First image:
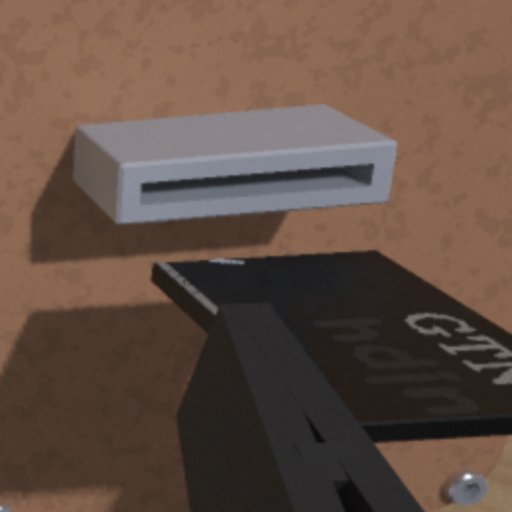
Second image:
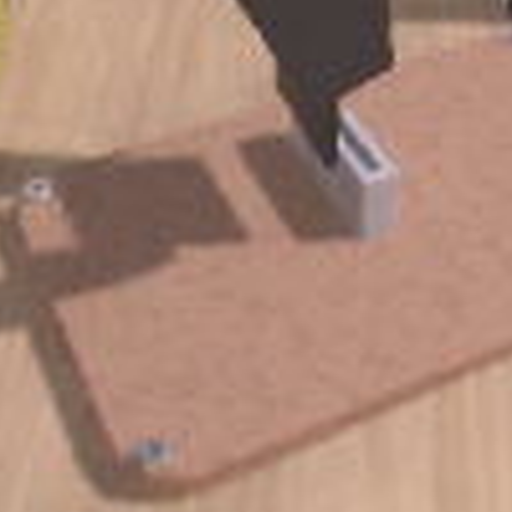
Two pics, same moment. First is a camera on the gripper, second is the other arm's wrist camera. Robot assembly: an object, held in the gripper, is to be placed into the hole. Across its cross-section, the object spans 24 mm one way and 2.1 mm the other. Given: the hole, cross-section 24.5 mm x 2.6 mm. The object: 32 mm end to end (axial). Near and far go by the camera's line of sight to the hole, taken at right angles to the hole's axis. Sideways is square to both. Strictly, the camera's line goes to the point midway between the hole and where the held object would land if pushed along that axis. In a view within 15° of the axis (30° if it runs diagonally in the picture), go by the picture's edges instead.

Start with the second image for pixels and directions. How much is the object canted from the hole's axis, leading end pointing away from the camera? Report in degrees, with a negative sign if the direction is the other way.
2

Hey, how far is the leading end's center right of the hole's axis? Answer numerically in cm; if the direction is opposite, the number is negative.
-0.71

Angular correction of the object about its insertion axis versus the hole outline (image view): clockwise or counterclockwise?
counterclockwise

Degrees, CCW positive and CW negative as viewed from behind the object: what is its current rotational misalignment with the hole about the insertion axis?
-3°

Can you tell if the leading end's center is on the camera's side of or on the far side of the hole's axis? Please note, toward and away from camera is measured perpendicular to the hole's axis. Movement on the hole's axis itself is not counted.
Camera's side

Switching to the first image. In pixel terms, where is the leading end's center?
(261, 264)

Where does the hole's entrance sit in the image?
(255, 184)

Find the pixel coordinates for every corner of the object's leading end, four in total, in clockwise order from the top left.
(151, 262), (375, 249), (371, 267), (149, 280)

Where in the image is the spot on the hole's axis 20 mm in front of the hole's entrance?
(365, 261)

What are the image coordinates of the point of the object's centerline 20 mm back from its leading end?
(383, 355)

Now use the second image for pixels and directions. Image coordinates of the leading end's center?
(303, 123)

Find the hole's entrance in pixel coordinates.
(342, 128)

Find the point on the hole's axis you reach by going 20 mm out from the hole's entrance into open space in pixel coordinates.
(345, 41)

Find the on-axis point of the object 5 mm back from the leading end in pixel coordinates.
(304, 103)

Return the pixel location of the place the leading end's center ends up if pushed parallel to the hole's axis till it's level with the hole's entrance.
(303, 139)

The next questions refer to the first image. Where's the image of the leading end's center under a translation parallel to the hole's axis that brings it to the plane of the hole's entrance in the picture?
(244, 250)
